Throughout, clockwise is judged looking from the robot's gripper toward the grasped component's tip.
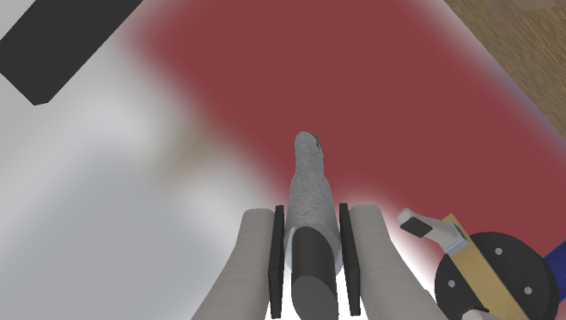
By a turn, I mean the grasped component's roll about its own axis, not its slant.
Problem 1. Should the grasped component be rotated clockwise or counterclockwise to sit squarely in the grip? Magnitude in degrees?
16° clockwise
